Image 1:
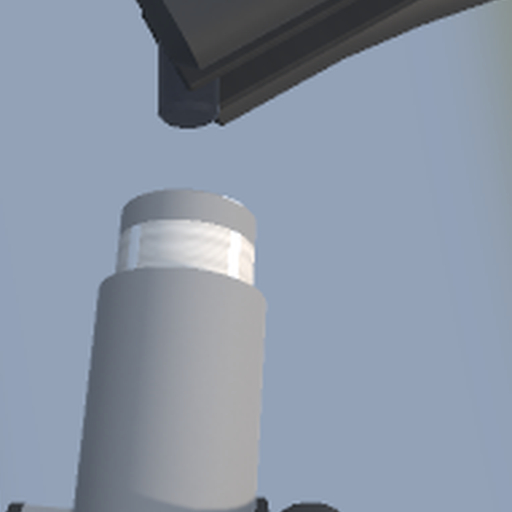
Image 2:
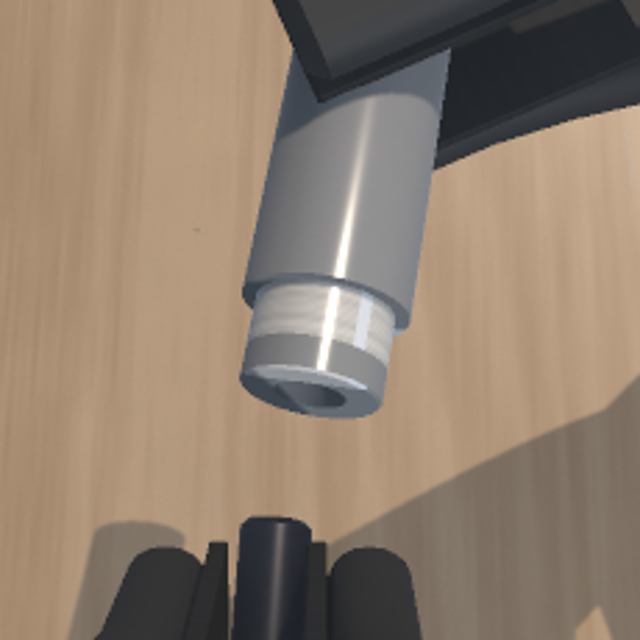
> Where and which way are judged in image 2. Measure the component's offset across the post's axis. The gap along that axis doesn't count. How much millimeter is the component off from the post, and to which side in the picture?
2.3 mm to the right

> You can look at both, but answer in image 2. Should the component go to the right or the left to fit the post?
It should go to the left.

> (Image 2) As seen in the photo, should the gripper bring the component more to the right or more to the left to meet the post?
It should bring it more to the left.

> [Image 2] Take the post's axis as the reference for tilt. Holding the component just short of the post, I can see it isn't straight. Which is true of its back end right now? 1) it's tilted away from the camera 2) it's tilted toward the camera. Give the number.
1

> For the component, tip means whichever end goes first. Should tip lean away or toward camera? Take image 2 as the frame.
away

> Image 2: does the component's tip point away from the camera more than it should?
no

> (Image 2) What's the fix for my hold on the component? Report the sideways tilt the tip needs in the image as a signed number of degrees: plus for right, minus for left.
6°

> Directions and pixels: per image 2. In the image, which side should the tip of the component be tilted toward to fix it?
Right
